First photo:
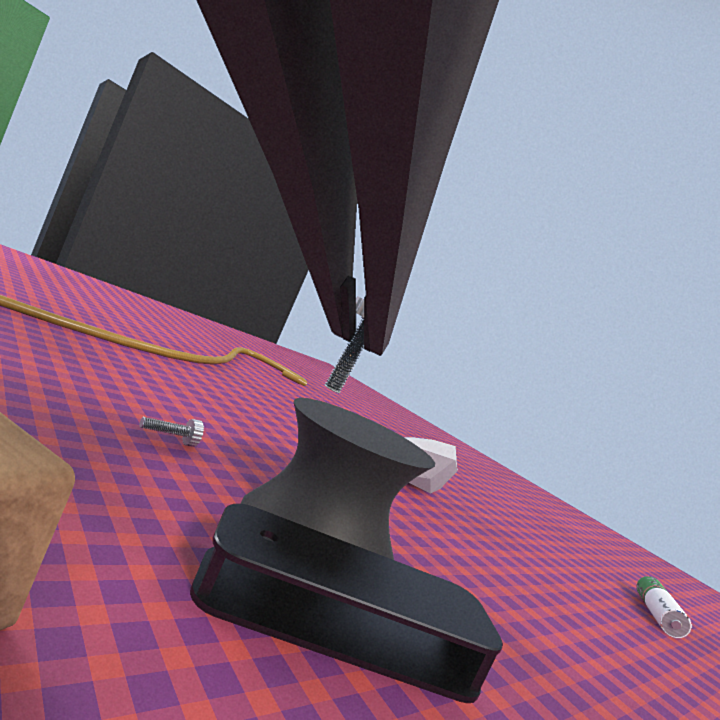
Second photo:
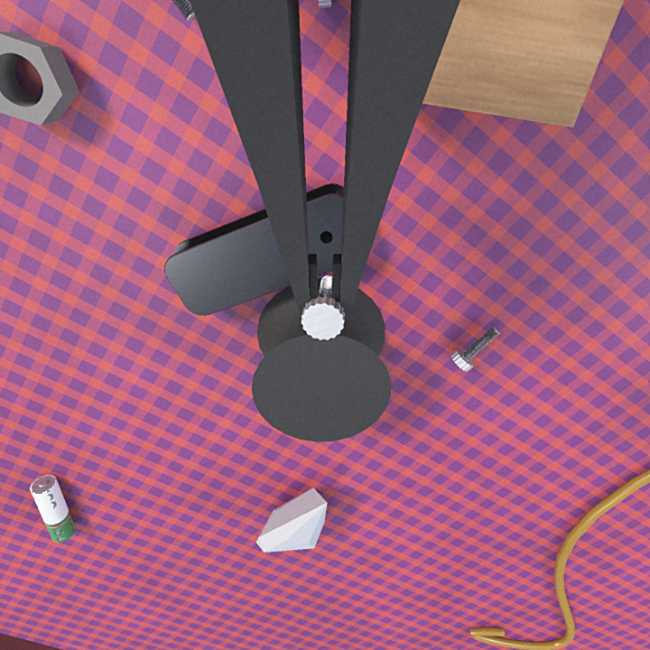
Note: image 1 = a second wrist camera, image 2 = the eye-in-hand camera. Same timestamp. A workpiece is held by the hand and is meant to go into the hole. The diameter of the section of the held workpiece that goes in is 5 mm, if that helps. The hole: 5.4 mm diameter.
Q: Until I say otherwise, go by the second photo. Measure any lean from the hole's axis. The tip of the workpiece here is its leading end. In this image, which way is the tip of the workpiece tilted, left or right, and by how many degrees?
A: Right, 5 degrees

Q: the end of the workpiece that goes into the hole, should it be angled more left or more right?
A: left

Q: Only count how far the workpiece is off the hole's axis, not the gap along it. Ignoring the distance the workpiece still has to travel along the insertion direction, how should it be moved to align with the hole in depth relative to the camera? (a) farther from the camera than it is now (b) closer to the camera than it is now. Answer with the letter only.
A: a

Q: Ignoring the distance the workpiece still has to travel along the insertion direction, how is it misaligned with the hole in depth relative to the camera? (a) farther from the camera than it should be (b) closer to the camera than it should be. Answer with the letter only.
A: b

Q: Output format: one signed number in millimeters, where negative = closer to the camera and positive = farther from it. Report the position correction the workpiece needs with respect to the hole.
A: 2
